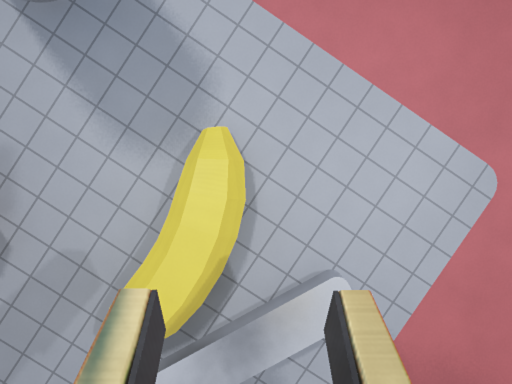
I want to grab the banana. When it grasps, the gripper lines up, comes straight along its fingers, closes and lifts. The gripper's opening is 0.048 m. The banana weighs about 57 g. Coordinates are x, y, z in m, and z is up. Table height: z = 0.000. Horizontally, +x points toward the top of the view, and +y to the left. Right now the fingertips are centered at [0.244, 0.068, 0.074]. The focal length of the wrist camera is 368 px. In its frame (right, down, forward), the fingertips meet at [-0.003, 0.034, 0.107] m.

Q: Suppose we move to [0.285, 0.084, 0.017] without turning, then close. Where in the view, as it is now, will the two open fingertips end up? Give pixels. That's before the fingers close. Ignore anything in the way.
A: [155, 168] and [265, 169]

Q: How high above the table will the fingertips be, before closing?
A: 0.017 m

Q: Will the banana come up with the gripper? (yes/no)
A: yes

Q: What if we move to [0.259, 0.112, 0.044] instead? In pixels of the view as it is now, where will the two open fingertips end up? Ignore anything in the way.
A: [62, 238] and [194, 240]

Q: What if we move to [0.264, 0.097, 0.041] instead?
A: [105, 224] and [234, 226]

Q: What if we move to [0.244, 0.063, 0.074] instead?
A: [181, 309] and [346, 310]

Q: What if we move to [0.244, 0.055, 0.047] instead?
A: [217, 282] and [349, 282]

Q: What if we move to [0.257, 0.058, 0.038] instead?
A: [211, 242] and [335, 243]

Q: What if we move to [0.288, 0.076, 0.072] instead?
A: [133, 155] and [300, 158]

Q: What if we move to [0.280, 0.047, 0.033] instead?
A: [240, 180] and [360, 181]
